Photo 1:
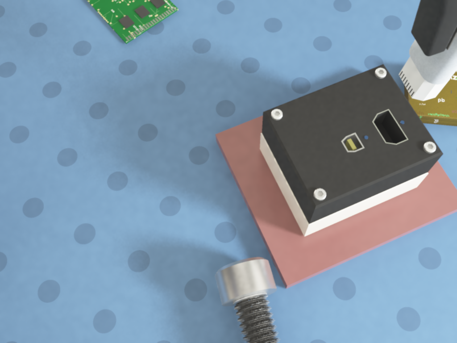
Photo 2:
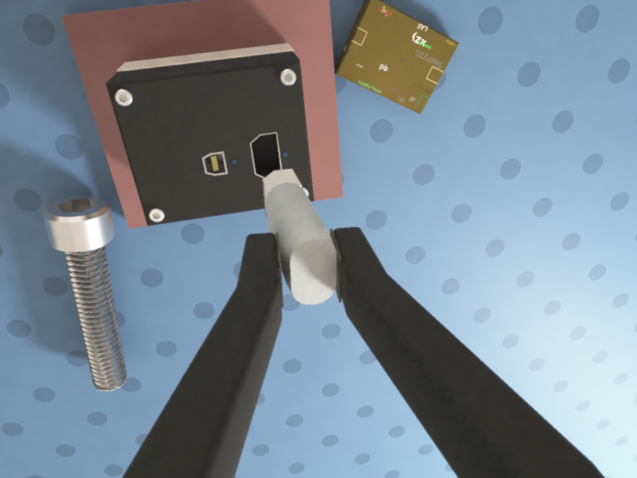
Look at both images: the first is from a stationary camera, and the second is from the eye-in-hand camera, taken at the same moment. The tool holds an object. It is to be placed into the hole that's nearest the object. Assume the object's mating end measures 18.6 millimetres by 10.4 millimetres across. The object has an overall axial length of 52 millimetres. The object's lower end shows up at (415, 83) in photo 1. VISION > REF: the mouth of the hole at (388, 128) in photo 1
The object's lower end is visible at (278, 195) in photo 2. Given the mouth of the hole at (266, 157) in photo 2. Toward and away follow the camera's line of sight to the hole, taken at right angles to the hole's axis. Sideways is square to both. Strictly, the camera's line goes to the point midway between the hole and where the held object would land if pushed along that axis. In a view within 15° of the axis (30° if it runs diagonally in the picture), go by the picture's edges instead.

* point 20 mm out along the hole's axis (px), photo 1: (399, 109)
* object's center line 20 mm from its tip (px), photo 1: (434, 56)
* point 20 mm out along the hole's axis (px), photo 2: (269, 173)
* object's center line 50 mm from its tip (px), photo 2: (312, 269)
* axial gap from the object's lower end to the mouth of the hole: 4.19 cm
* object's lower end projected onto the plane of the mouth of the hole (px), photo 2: (269, 156)
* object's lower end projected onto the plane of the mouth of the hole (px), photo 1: (390, 127)
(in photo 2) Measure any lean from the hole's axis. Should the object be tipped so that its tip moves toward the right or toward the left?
Its tip should move toward the right.
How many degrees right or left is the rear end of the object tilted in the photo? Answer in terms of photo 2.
4.9° right.
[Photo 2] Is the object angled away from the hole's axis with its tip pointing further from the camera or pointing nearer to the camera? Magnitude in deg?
nearer, 1.8°
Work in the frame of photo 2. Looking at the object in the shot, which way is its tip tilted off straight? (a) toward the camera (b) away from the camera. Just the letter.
a
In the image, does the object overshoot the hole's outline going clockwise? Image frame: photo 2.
Yes.
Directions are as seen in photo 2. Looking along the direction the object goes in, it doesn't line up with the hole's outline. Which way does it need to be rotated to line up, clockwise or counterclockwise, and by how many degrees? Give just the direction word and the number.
counterclockwise 4.1
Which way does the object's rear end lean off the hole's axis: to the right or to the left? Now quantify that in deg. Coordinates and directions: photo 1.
right, 4.0°
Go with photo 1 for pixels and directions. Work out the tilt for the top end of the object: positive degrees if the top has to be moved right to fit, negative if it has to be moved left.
-4.0°
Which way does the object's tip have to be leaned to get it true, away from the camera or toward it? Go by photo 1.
Away
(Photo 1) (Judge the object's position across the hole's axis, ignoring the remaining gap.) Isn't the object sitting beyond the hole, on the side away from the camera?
Yes
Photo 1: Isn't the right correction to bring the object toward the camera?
Yes
